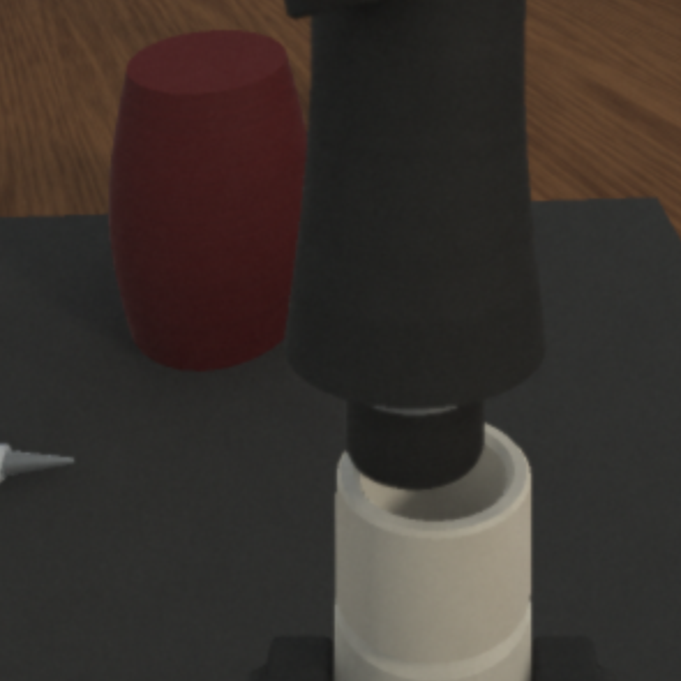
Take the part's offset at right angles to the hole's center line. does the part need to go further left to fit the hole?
no
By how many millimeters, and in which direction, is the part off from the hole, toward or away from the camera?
7 mm toward the camera
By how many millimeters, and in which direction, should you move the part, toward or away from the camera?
7 mm away from the camera
